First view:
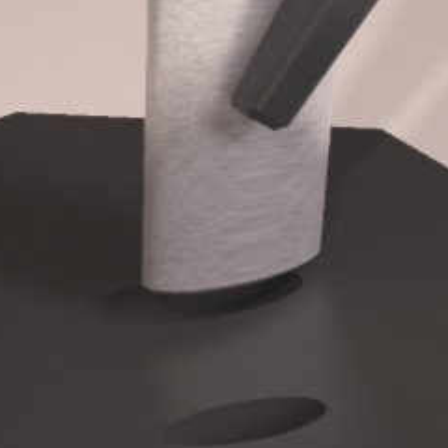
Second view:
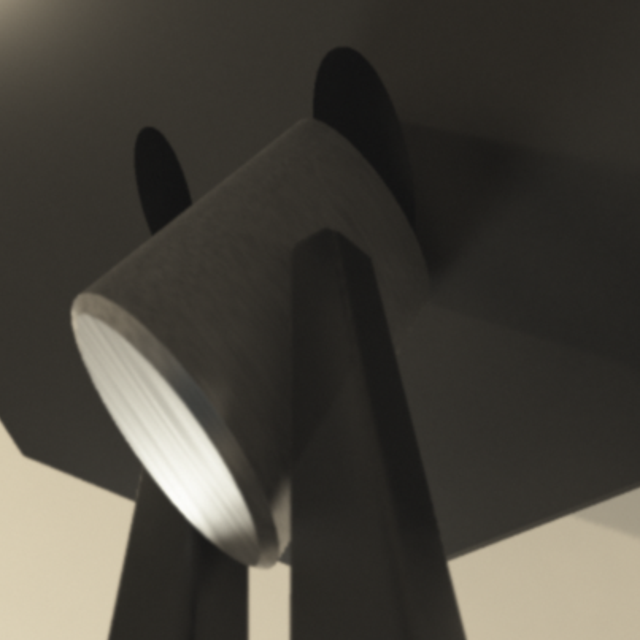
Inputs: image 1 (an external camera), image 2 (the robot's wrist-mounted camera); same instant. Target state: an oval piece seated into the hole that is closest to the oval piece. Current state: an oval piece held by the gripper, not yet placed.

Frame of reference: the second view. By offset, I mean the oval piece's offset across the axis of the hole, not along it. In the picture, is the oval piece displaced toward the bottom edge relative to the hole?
Yes

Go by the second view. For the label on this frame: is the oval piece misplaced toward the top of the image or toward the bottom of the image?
Bottom

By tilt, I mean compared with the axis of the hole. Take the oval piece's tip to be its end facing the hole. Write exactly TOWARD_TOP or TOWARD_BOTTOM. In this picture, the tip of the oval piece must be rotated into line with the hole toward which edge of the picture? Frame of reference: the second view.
TOWARD_BOTTOM

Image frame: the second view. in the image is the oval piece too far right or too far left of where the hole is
too far right

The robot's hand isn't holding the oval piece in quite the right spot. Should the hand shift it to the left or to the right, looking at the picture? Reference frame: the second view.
It should shift it to the left.

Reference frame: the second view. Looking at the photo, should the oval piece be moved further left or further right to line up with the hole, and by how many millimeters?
Further left, 1 mm

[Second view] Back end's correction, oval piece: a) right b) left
b

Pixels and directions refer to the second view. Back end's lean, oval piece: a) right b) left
a

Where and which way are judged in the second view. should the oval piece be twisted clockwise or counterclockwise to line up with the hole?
clockwise
